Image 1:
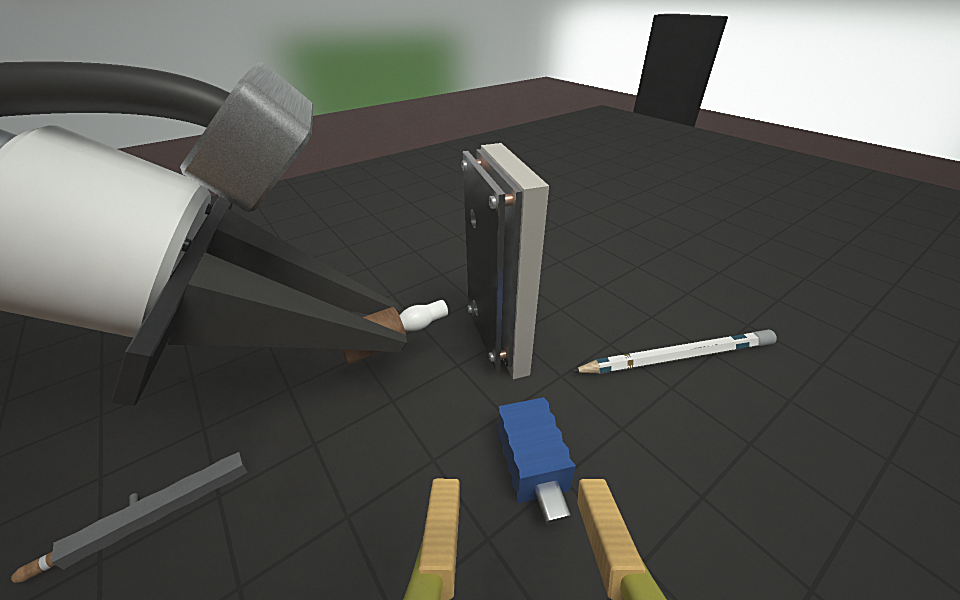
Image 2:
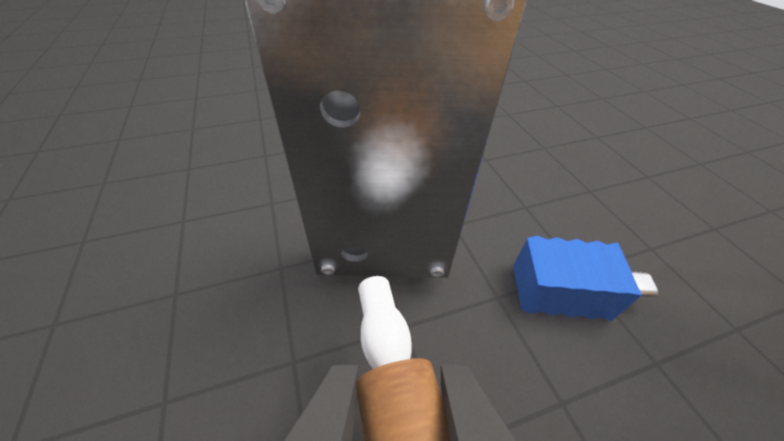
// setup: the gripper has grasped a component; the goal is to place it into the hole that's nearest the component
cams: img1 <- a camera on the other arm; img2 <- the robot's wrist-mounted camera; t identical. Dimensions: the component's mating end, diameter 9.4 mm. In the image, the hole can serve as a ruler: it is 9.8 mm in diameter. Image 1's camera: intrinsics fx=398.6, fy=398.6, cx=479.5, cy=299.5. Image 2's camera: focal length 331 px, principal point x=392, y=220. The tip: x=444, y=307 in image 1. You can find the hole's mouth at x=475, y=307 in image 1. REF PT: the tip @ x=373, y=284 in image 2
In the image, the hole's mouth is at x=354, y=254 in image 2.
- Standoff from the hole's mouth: 20 mm

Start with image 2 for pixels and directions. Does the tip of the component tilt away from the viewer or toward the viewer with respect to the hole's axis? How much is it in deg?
Away, 2°
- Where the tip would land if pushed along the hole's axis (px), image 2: x=376, y=234
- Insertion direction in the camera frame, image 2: [0.01, -0.74, 0.67]
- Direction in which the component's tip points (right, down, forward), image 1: [0.86, -0.33, 0.40]

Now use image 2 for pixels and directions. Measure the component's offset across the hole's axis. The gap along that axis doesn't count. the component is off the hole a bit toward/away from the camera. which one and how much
toward, 13 mm

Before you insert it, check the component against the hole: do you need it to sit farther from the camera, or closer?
Farther
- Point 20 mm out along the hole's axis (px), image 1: x=443, y=314
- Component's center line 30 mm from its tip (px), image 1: x=394, y=326
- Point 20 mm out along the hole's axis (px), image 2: x=349, y=301
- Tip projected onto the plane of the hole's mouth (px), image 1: x=479, y=300
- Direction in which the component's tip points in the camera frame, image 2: [-0.23, -0.72, 0.65]

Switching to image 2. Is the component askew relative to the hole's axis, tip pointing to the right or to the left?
Left

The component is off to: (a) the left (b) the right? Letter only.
b

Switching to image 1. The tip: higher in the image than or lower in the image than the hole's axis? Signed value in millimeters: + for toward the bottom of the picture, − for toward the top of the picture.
-4

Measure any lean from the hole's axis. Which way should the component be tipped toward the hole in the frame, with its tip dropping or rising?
dropping

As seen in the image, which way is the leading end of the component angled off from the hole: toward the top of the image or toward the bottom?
top
